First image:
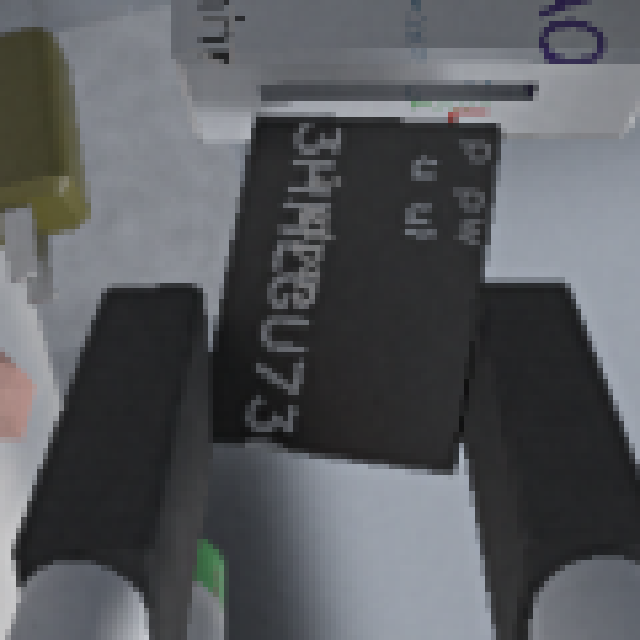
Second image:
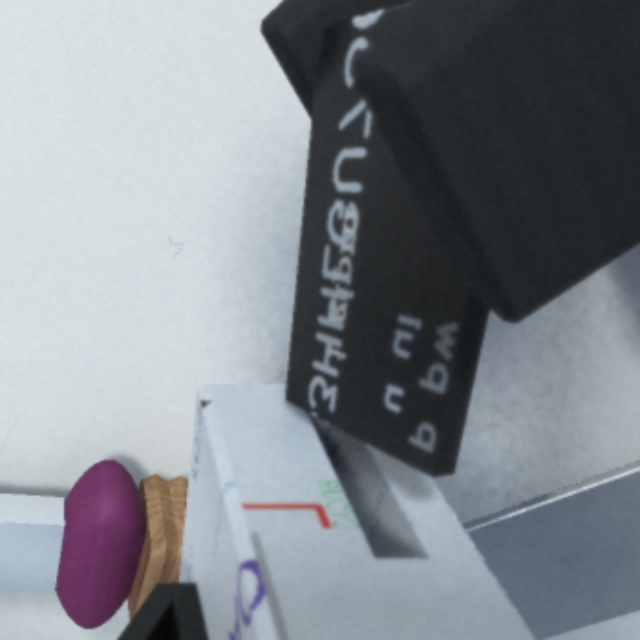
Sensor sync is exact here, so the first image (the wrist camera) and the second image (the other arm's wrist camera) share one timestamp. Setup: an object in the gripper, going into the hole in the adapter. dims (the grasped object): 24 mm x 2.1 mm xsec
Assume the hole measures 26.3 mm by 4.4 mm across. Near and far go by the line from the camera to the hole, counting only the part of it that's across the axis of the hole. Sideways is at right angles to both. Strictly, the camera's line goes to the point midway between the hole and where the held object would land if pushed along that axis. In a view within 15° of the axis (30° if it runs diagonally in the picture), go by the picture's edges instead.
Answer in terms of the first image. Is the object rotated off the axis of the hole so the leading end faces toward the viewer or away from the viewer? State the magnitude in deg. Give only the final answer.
toward, 1°
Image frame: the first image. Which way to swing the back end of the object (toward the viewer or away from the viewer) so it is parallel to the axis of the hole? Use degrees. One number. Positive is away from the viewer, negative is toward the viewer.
-1
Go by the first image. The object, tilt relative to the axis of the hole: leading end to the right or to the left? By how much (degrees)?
right, 10°
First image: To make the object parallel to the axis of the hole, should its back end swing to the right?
yes
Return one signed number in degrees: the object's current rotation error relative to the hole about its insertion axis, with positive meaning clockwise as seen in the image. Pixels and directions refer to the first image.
-16
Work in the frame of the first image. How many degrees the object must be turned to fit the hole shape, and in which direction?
16° clockwise
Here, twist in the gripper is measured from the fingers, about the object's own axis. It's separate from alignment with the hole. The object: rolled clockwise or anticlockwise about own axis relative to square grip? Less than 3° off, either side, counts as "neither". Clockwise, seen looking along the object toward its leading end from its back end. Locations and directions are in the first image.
anticlockwise
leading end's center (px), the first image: (376, 120)
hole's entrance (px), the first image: (399, 91)
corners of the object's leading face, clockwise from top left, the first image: (254, 112), (499, 122), (503, 131), (261, 120)
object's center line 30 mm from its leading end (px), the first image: (325, 435)
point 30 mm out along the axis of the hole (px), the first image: (409, 405)
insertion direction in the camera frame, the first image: [0.00, -0.98, 0.19]
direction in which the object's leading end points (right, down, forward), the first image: [0.17, -0.97, 0.14]
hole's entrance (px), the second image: (358, 473)
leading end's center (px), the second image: (357, 433)
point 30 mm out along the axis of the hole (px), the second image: (457, 90)
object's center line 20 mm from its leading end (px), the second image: (393, 190)
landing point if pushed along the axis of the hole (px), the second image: (351, 461)
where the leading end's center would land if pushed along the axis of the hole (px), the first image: (375, 92)
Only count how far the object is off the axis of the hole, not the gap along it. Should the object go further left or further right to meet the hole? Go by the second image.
right
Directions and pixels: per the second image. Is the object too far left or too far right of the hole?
left
